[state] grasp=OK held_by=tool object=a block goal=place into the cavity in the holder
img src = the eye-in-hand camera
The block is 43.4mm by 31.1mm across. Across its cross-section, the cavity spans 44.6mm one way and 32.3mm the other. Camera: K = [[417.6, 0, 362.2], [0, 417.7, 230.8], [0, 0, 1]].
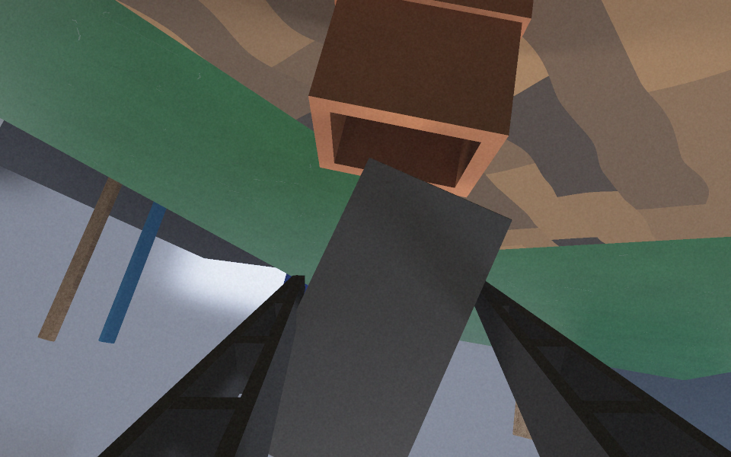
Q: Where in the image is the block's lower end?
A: [433, 198]
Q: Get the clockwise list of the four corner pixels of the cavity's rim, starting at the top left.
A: [329, 112], [481, 142], [454, 187], [334, 163]
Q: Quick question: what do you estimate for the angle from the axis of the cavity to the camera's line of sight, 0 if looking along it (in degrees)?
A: 61 degrees
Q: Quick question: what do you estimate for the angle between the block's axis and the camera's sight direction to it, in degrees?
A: 77 degrees
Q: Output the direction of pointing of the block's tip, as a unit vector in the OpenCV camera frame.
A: [0.43, -0.90, 0.08]
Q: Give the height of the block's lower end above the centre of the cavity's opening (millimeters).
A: 13 mm
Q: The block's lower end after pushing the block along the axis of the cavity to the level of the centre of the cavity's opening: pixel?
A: [439, 163]
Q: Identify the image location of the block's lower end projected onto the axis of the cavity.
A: [391, 188]
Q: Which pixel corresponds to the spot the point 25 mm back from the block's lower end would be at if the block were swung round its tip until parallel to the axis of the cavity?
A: [420, 274]
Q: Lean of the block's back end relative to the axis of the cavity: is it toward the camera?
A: No
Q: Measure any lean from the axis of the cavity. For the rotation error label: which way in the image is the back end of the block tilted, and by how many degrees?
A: Left, 14°
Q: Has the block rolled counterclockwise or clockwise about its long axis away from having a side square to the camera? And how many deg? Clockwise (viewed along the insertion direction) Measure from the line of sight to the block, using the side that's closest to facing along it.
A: Clockwise, 1 degree
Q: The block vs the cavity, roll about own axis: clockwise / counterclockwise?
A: Counterclockwise
